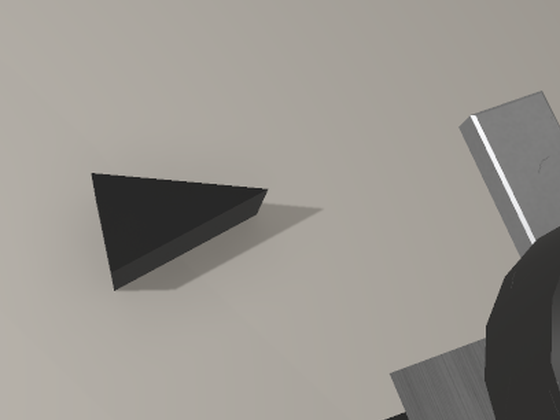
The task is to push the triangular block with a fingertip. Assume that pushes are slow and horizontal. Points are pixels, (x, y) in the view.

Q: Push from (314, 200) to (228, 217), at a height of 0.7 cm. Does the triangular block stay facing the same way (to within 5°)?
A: Yes

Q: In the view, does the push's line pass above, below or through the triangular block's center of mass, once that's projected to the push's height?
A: Through it

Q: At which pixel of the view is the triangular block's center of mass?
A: (156, 223)

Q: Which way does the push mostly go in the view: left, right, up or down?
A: left
